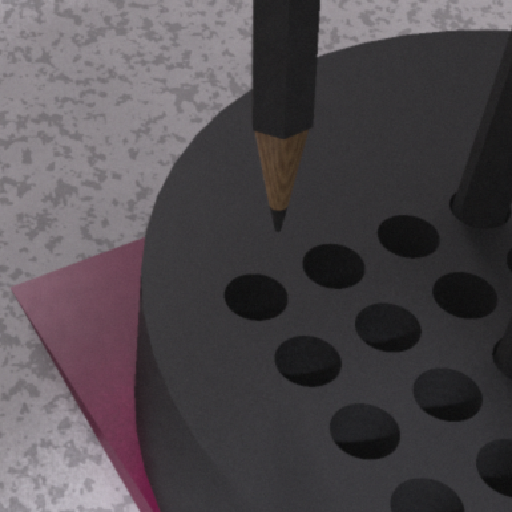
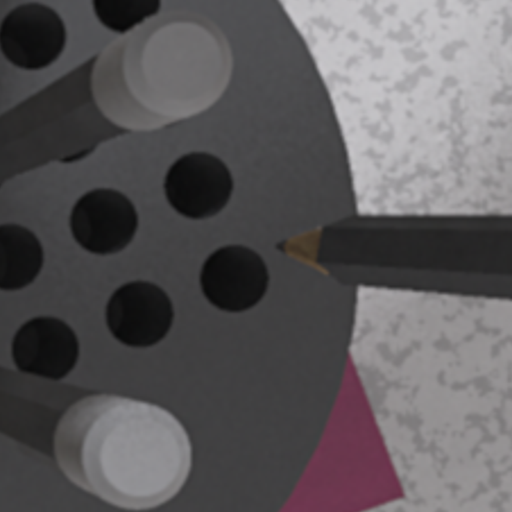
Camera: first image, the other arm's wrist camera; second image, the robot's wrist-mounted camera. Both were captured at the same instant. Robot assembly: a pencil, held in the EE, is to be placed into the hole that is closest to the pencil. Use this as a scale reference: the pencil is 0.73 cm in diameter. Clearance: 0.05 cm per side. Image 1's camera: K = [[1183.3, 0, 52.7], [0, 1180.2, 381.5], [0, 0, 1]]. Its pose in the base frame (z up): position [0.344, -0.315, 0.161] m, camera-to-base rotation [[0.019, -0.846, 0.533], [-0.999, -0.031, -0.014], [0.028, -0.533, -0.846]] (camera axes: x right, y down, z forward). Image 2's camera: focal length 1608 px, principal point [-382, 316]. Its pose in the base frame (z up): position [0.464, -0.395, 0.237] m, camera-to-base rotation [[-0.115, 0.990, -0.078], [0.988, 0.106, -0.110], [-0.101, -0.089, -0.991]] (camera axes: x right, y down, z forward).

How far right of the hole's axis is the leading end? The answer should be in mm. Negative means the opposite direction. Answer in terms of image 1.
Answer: 1.2

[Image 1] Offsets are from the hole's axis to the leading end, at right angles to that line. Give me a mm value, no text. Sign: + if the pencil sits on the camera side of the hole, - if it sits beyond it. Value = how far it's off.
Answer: 3.2

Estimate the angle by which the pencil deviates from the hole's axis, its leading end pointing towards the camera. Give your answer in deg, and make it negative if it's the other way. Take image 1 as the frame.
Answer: 1
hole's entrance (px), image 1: [256, 296]
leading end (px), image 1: [277, 229]
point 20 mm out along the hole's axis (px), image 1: [275, 181]
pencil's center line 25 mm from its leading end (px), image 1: [284, 48]
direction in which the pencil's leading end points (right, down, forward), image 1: [0.12, 0.64, 0.76]
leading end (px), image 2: [278, 246]
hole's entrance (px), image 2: [234, 278]
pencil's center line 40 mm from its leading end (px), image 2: [482, 255]
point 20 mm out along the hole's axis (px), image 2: [293, 276]
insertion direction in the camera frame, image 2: [0.06, -0.01, 1.00]
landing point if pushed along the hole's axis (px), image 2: [233, 250]
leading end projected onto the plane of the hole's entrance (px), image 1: [262, 316]
